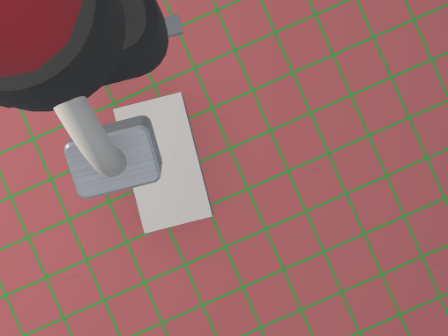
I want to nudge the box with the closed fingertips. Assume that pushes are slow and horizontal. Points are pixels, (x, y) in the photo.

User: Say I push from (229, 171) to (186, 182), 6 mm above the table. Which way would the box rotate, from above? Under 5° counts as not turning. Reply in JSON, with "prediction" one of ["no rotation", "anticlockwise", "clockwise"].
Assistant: {"prediction": "clockwise"}
